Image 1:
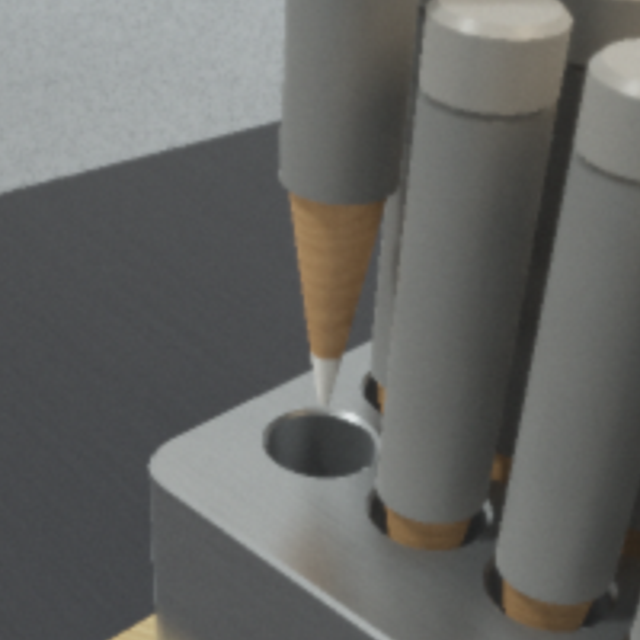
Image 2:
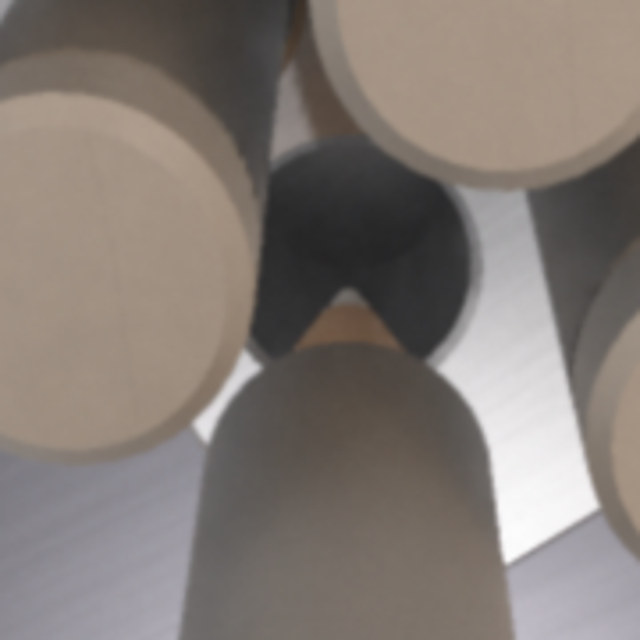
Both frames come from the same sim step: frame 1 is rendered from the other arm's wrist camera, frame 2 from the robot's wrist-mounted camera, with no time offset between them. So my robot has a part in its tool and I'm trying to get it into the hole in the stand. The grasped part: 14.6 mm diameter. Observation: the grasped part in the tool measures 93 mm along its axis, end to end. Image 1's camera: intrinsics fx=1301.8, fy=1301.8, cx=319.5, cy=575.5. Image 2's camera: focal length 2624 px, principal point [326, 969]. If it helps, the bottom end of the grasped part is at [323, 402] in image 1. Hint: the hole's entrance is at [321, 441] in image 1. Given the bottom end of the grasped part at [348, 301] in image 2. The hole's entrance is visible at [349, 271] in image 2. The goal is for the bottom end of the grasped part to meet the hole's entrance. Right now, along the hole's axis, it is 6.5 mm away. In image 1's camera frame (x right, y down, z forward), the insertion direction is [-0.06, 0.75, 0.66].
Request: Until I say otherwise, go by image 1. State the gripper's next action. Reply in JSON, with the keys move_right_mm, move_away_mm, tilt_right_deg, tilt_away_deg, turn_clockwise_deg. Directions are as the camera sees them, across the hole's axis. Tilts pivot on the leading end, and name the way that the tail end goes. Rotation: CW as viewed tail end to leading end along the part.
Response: {"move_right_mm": 0.1, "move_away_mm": 0.0, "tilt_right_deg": 0, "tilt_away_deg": 0, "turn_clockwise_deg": 0}
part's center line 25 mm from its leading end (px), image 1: [335, 234]
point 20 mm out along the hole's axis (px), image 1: [330, 315]
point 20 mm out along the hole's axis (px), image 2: [348, 368]
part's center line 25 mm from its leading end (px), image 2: [348, 436]
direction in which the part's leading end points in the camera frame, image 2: [0.01, -0.50, 0.86]
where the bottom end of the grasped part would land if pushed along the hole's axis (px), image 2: [348, 271]
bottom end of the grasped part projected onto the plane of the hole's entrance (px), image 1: [321, 441]
